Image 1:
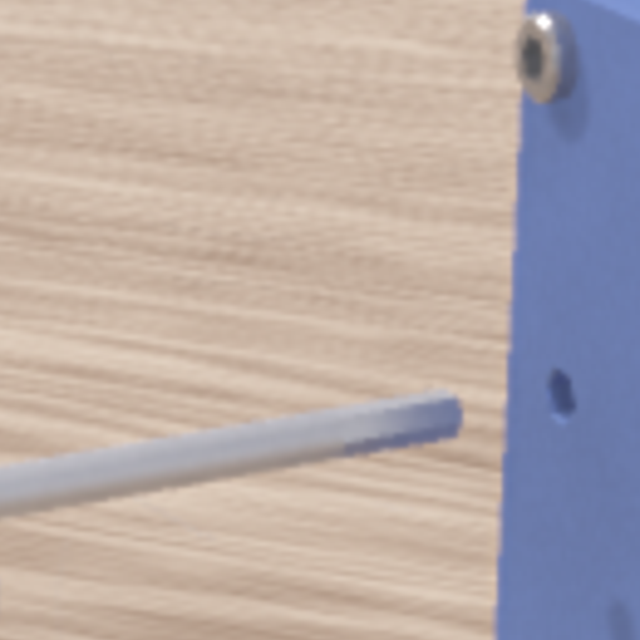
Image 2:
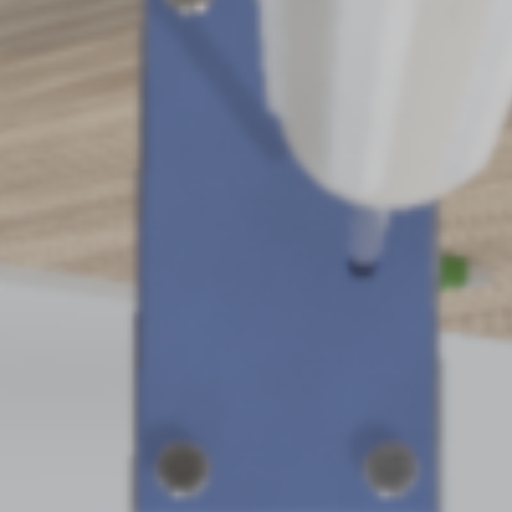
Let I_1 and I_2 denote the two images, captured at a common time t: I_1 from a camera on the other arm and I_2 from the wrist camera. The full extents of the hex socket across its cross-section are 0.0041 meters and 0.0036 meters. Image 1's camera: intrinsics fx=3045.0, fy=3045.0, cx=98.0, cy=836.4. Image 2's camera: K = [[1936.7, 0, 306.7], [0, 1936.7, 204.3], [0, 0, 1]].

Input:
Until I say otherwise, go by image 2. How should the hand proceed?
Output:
It's lined up and straight, so guide it straight in.
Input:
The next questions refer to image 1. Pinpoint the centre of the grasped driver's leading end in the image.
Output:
(453, 413)
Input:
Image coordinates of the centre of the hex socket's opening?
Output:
(560, 396)
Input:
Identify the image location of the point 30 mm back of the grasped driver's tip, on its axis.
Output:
(81, 478)
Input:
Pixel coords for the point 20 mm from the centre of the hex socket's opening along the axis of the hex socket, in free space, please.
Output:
(322, 437)
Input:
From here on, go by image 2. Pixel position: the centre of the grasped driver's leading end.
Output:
(364, 250)
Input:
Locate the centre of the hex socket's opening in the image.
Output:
(361, 262)
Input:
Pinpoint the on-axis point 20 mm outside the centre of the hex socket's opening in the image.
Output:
(366, 232)
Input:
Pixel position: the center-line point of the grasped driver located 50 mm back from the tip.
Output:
(380, 152)
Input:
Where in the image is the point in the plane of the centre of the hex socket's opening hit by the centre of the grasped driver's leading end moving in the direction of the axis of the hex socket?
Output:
(362, 263)
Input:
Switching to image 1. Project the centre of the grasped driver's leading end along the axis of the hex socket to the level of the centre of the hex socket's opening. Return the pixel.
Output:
(559, 394)
